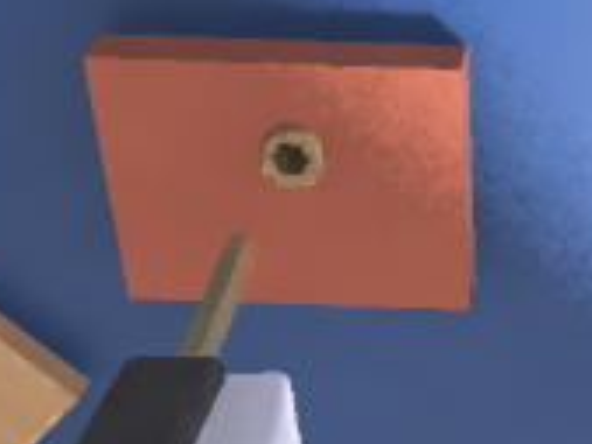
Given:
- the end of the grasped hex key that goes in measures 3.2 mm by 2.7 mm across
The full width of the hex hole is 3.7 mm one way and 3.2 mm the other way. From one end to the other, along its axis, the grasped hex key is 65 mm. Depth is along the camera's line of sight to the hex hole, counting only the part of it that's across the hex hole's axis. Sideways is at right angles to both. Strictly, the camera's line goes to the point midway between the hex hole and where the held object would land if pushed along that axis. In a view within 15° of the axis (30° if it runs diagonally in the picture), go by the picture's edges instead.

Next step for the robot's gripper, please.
Turn the grasped hex key 3 degrees clockwise, as seen from its back end. Shift the grasped hex key 1 mm right. Then push it straight in.
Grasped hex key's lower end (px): [242, 247]
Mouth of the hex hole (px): [290, 159]
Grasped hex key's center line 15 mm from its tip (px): [206, 334]
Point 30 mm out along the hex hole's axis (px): [220, 309]
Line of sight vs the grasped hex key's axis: 30 degrees
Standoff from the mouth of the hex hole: 19 mm
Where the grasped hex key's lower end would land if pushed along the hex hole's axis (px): [283, 159]
